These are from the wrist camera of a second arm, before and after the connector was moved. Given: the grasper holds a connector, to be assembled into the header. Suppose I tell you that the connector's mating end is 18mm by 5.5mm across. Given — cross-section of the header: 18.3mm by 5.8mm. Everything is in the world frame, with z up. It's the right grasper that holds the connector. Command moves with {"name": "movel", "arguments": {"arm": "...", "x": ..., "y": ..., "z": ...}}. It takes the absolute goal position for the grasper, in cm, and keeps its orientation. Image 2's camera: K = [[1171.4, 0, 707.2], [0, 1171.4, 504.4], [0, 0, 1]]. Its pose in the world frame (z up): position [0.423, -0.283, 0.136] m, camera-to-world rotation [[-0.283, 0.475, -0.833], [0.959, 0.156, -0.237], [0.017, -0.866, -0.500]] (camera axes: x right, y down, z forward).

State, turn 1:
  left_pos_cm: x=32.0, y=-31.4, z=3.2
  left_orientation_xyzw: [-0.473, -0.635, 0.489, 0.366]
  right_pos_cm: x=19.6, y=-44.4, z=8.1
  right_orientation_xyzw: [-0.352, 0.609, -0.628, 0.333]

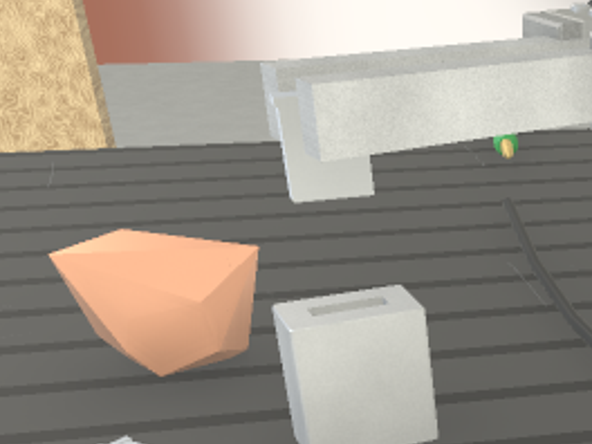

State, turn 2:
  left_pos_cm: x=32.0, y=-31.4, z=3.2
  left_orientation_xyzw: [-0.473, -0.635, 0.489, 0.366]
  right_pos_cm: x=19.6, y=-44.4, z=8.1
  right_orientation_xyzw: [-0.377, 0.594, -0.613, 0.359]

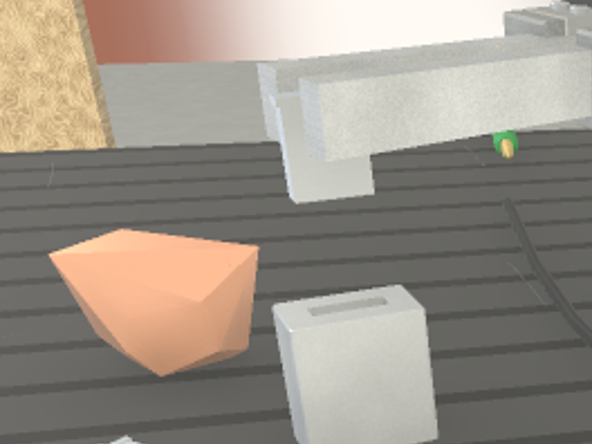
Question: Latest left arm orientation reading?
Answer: [-0.473, -0.635, 0.489, 0.366]

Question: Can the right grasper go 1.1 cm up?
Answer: {"name": "movel", "arguments": {"arm": "right", "x": 19.6, "y": -44.4, "z": 9.2}}
